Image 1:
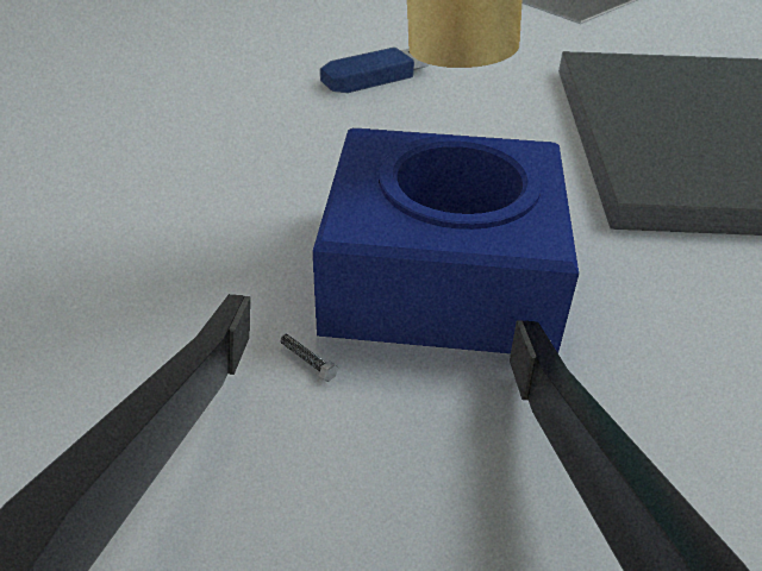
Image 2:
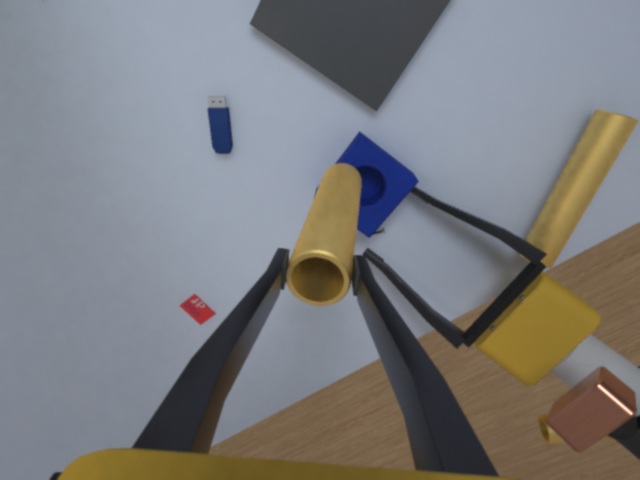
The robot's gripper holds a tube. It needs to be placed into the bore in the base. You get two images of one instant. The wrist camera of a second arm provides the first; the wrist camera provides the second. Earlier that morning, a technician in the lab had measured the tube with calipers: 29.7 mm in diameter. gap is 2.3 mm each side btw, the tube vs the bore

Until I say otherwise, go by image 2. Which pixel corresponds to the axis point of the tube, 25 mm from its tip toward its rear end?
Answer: (338, 194)
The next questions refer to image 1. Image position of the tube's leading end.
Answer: (463, 45)
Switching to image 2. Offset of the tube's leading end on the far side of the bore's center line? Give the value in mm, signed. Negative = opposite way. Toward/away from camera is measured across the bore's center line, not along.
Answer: -13
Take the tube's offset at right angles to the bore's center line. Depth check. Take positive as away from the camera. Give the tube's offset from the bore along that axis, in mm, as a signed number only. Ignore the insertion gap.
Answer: -13
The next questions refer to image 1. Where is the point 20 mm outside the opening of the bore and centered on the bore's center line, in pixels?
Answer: (467, 107)
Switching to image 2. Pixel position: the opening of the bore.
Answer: (364, 187)
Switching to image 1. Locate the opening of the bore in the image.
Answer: (460, 174)
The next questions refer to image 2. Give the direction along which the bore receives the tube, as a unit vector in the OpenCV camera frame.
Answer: [0.06, -0.41, 0.91]
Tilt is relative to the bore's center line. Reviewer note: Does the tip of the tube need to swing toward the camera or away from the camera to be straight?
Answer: The tip needs to swing 3° away from the camera.
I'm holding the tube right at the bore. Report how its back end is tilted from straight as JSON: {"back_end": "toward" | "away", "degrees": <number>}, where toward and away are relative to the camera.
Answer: {"back_end": "away", "degrees": 3}
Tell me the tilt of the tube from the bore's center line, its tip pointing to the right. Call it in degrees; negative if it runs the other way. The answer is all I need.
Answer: 4
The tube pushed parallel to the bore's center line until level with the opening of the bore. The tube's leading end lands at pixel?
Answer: (342, 173)
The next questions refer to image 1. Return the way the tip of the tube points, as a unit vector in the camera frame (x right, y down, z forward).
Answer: [0.07, 0.77, 0.63]
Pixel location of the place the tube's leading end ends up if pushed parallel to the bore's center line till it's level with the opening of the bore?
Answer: (455, 135)
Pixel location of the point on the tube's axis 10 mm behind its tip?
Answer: (464, 8)
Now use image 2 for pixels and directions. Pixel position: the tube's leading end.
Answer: (341, 182)
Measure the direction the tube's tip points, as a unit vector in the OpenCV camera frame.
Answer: [0.13, -0.46, 0.88]
